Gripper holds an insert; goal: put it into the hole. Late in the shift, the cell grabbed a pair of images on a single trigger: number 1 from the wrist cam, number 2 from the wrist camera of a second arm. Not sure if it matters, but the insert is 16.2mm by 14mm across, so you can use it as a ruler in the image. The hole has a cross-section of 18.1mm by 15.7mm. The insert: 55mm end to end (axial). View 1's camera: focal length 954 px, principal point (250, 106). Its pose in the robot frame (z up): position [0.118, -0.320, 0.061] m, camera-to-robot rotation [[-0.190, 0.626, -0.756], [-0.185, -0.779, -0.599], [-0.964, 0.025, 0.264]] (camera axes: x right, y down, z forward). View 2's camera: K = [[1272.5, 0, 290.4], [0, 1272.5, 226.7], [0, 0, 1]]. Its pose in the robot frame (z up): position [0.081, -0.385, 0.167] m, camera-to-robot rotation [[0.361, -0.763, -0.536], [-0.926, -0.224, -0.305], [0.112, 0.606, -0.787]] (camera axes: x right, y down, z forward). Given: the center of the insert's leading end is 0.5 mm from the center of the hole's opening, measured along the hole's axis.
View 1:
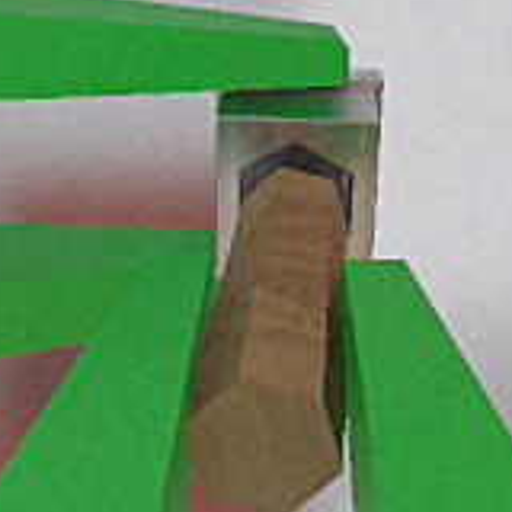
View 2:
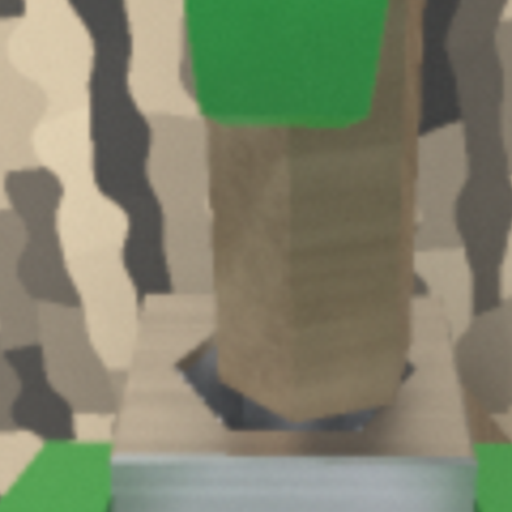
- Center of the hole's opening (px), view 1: (294, 203)
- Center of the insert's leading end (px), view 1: (294, 215)
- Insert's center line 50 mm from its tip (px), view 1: (266, 416)
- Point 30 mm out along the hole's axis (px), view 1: (289, 305)
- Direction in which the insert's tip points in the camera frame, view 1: [0.10, -0.29, 0.95]
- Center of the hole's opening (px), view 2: (294, 367)
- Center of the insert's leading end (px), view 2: (316, 362)
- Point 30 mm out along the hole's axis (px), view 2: (296, 7)
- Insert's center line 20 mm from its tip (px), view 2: (315, 137)
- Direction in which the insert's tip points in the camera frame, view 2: [0.01, 0.87, 0.49]
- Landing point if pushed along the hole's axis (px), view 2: (316, 367)
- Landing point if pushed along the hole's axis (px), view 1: (294, 214)
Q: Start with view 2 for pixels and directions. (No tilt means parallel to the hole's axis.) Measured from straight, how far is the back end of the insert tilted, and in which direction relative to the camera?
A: 2°, toward the camera
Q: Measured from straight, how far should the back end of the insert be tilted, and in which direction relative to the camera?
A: 2°, away from the camera
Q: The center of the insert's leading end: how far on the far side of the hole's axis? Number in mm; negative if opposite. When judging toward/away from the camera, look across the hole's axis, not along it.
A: 0.1
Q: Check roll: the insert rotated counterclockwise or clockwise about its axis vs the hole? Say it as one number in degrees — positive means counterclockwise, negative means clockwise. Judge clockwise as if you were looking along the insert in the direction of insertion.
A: 17
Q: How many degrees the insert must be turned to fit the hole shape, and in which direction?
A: 17° clockwise
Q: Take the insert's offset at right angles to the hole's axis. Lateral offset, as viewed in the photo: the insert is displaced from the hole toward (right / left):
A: Right
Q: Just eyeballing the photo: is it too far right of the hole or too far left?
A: It's too far right.
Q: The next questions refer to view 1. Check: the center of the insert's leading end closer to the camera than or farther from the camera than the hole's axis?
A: Farther
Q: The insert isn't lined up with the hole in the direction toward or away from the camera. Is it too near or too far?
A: Too far
